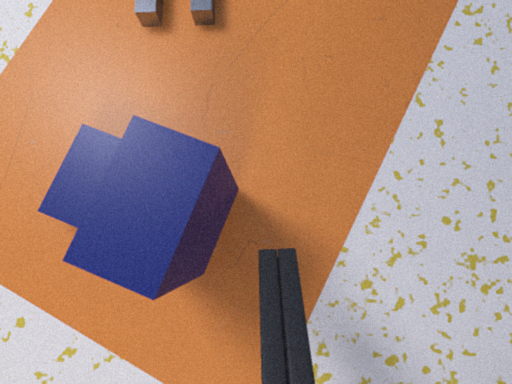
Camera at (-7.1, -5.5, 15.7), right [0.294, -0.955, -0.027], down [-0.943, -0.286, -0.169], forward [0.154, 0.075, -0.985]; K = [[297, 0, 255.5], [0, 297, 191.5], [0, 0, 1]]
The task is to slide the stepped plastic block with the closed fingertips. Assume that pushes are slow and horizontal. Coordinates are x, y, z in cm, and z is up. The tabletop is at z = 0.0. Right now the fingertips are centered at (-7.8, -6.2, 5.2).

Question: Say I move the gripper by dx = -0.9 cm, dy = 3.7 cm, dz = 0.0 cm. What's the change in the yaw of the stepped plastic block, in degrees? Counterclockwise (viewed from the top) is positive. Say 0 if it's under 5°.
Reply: -13

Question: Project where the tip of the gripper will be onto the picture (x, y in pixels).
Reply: (167, 261)

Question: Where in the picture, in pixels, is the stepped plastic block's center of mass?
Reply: (156, 205)
